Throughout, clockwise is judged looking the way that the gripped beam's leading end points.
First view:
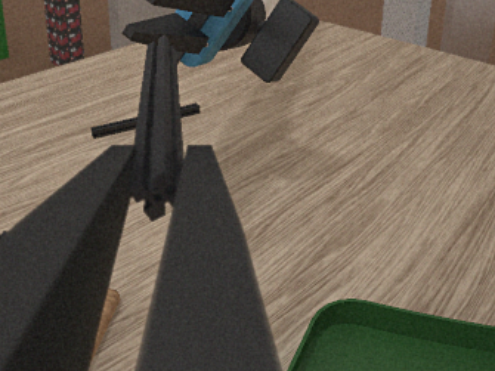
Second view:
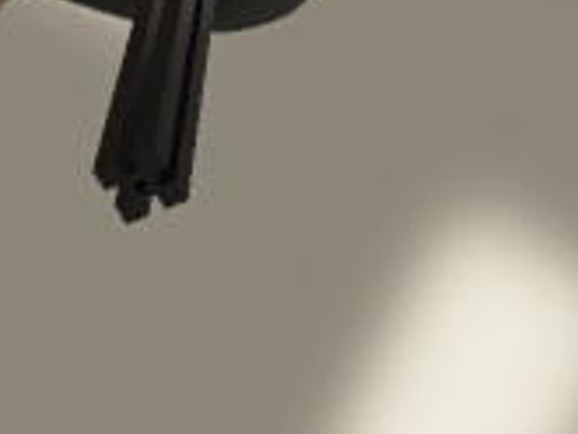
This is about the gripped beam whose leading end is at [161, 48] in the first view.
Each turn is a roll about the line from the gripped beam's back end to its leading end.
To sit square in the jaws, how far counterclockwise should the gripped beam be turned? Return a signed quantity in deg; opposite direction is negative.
-30
